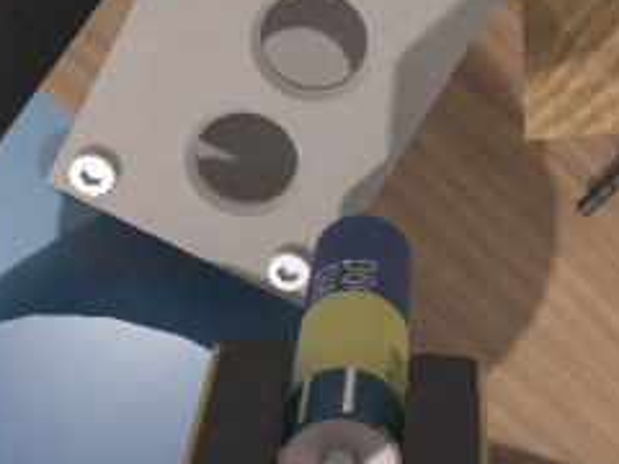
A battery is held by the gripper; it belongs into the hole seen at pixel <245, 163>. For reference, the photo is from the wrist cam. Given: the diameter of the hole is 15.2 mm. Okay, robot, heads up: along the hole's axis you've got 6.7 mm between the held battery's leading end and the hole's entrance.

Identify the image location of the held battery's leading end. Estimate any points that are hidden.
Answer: (362, 256)

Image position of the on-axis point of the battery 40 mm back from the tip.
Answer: (345, 414)

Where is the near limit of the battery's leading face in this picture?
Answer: (372, 214)

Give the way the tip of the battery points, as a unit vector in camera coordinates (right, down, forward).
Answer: [-0.01, -0.48, 0.88]

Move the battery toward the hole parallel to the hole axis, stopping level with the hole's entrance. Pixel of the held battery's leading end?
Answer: (365, 235)

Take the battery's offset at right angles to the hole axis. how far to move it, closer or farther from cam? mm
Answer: closer, 7.8 mm

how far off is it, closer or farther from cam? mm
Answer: farther, 7.8 mm
